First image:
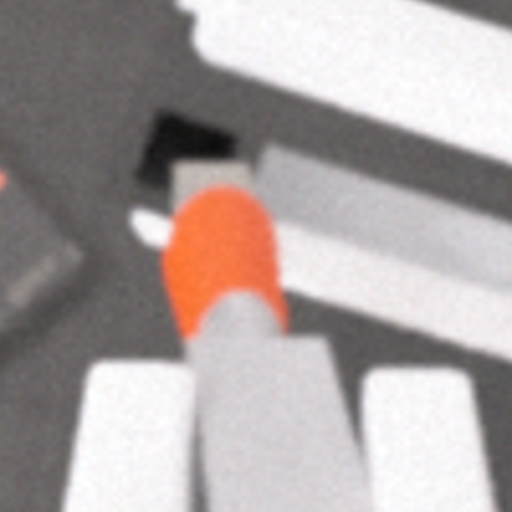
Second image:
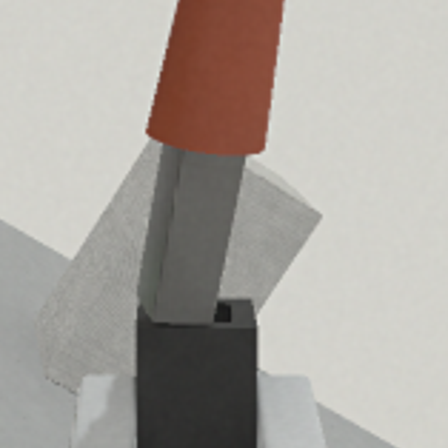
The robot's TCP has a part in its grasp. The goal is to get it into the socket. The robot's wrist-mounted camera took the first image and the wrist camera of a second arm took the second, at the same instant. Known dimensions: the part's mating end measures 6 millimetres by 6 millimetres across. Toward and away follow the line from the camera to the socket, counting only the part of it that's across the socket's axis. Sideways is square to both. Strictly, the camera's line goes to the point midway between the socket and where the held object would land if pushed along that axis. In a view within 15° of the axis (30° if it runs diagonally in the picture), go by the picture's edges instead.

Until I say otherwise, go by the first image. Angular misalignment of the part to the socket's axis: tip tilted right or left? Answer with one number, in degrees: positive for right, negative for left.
-8

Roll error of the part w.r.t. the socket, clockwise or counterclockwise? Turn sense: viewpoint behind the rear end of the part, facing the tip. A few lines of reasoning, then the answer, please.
Across its tip, its midline runs from (172, 199) to (248, 199)
Matched to the socket, that would run from (174, 188) to (246, 210)
So it's rolled about 17° counterclockwise
Answer: Counterclockwise

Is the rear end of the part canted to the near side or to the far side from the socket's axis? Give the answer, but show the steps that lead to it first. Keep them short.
Tip at (210, 199)
50 mm back along its center line: (252, 417)
If it were straight, that would be at (89, 502)
The difference has a component of 129.9 px to the near side
At about 14.49 px/mm, that's 129.9 / 14.49 = 9.0 mm
Its rear end leans asin(9.0 / 50) = 10° that way, so its tip points to the far side
Answer: Near side

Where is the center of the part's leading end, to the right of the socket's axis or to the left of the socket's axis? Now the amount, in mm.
Right, 3.0 mm

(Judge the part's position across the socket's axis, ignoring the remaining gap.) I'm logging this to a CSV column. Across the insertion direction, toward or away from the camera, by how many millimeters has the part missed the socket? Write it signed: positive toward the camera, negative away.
-2.0

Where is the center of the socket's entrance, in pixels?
(186, 159)

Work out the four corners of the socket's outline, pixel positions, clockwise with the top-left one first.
(158, 106), (240, 136), (213, 211), (132, 182)

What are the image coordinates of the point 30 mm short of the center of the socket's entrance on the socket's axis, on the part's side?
(117, 315)

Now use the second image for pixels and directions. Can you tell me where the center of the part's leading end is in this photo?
(173, 310)

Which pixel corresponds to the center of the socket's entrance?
(195, 312)

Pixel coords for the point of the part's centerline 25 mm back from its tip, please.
(223, 47)

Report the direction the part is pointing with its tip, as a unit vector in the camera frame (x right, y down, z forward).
[-0.17, 0.90, 0.39]

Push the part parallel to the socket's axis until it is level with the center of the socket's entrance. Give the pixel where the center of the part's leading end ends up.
(173, 320)

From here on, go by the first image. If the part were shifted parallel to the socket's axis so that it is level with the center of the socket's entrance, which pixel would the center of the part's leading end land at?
(212, 195)

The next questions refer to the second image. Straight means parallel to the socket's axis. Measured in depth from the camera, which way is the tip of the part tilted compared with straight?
Away from the camera
